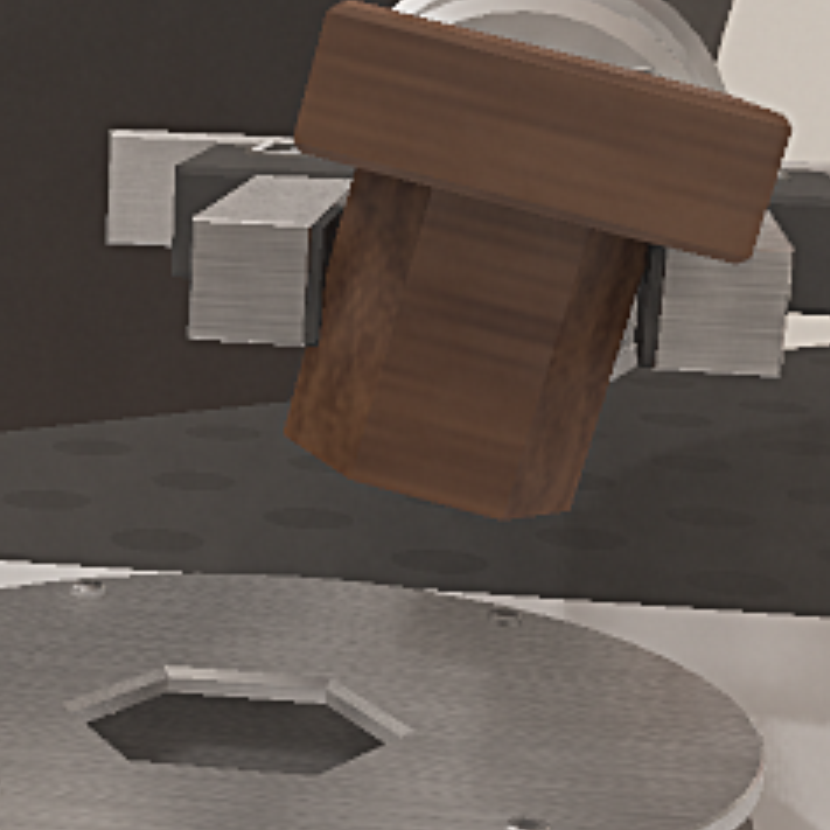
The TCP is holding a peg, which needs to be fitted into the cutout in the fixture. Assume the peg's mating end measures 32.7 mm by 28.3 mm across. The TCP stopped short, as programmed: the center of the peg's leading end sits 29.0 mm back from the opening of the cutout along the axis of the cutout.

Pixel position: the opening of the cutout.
(236, 717)

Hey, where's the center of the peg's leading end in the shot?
(425, 472)

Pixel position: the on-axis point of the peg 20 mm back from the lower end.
(475, 298)

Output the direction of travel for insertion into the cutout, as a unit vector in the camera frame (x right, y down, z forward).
[-0.03, 0.97, 0.25]

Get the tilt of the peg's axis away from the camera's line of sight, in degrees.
79

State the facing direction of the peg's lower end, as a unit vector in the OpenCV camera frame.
[-0.23, 0.93, 0.27]

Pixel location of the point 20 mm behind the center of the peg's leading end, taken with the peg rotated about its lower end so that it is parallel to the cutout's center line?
(438, 292)

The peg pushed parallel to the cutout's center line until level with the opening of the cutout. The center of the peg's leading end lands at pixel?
(407, 720)

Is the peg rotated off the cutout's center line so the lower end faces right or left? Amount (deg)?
12 deg left

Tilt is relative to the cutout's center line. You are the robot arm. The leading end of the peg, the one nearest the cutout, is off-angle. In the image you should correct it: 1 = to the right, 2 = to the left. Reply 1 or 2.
1

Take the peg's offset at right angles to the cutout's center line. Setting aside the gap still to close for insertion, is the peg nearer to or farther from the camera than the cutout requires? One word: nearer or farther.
farther
